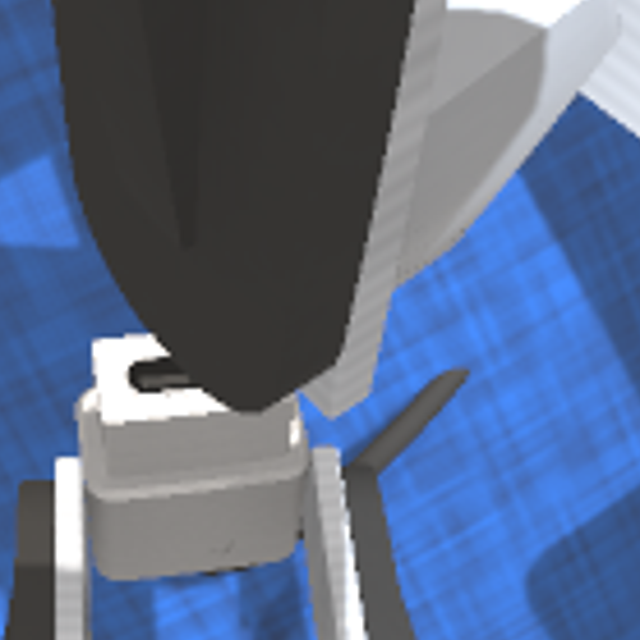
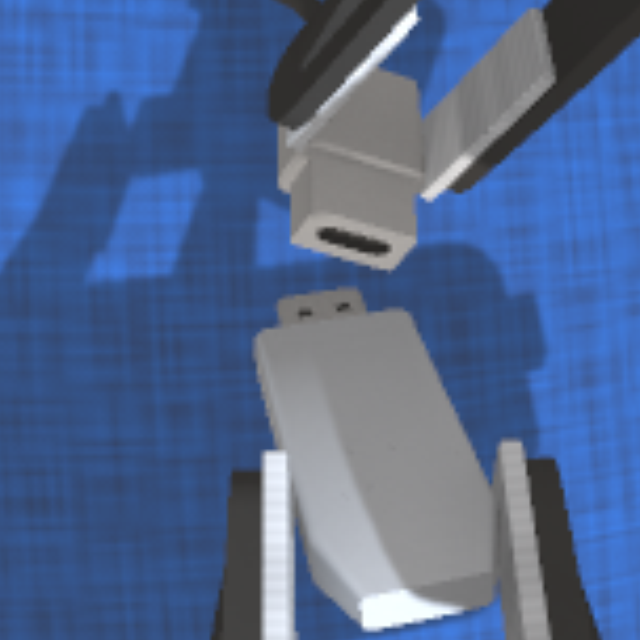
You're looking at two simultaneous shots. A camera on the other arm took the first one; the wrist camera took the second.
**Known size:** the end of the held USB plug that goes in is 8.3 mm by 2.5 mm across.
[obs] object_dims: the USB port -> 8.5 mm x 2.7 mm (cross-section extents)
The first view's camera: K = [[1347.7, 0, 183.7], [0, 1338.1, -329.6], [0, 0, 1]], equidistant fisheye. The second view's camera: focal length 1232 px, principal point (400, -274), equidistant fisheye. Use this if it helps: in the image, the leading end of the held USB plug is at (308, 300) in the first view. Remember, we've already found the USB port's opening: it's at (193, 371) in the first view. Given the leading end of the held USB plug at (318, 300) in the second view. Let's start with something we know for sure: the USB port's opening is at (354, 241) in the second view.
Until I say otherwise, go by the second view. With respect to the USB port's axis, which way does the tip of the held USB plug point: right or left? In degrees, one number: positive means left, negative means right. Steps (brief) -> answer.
Tip at (318, 300)
30 mm back along its center line: (393, 511)
If it were straight, that would be at (323, 581)
The difference has a component of 72.0 px right
At about 12.69 px/mm, that's 72.0 / 12.69 = 5.7 mm
Its tail end leans asin(5.7 / 30) = 11° that way, so its tip points left
Final answer: 11
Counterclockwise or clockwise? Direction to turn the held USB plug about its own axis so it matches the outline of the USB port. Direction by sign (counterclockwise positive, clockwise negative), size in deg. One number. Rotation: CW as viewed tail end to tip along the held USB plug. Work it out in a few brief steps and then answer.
Across its tip, its midline runs from (276, 307) to (359, 294)
Matched to the USB port, that would run from (279, 291) to (356, 310)
So it's rolled about 27° counterclockwise
Final answer: -27
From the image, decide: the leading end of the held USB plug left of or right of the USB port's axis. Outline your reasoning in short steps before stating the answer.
Tip at (318, 300), USB port at (354, 241)
Gap along the axis ≈ 11.8 mm
Pushed straight in, it lands at (317, 209)
Its miss has a component of 35.9 px left
Scale that way ≈ 9.56 px/mm
Offset = 35.9 / 9.56 = 3.8 mm
Final answer: Left
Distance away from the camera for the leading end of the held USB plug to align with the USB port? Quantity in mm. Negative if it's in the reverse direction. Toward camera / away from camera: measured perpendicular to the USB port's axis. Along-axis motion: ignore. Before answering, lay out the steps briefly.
The second view: tip at (318, 300), USB port at (354, 241)
The first view: tip at (308, 300), USB port at (193, 371)
Let g be the gap along the axis, d the offset away from the second view's camera, and s the offset to the right in the second view
s ≈ -3.8 mm
In the second view it looks 5.8 mm out along the axis: 0.79 g + 0.61 d + 0.01 s = 5.8
In the first view it looks 6.4 mm across the axis (right is positive): -0.59 d - 0.8 s = 6.4
Solving: g = 11.8 mm, d = -5.7 mm
Final answer: 5.7
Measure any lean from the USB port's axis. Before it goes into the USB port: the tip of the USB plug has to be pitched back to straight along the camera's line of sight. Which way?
Toward the lens
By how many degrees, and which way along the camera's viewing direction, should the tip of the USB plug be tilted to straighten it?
19° toward the camera
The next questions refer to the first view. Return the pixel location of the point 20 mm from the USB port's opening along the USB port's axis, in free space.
(196, 180)
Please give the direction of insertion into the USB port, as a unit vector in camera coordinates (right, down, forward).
[-0.01, 0.88, 0.48]
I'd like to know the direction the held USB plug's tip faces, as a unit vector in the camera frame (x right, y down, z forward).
[-0.04, 0.64, 0.77]
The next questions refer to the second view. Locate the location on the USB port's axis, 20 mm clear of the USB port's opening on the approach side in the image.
(360, 399)
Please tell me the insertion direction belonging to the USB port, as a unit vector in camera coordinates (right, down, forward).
[-0.06, -0.47, 0.88]
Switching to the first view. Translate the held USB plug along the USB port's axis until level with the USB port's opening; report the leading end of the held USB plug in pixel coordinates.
(294, 401)
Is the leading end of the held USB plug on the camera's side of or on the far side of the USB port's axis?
Camera's side
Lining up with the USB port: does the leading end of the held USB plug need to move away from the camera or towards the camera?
Away
